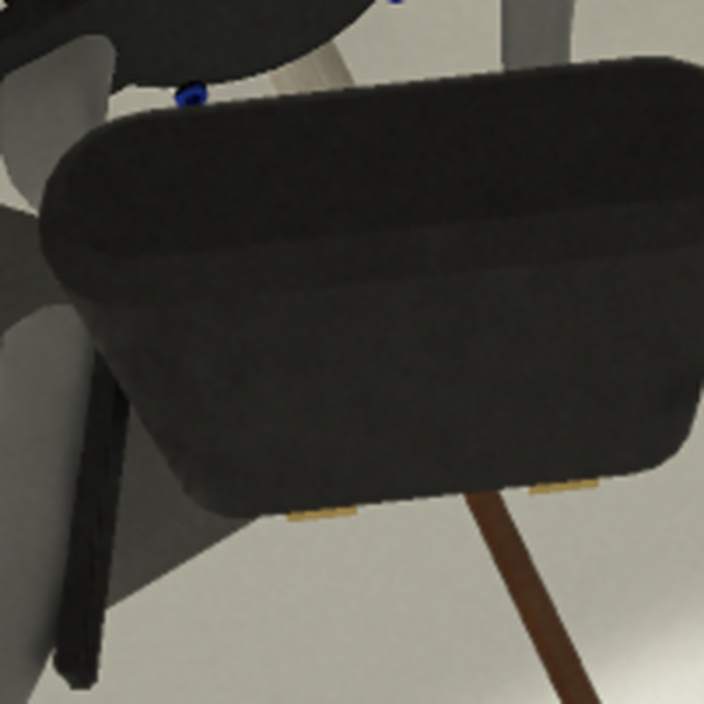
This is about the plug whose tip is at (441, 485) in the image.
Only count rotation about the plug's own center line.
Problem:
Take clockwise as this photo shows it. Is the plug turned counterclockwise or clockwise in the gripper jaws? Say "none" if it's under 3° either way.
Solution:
counterclockwise
